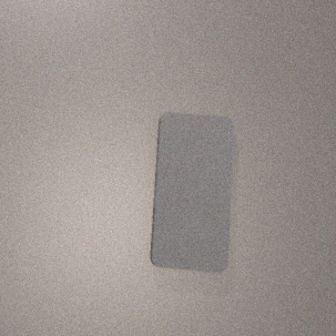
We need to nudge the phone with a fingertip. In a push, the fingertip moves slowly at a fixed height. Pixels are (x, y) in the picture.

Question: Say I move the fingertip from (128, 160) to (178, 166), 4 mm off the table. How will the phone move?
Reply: It slides, and turns clockwise by about 20° (seen from above).
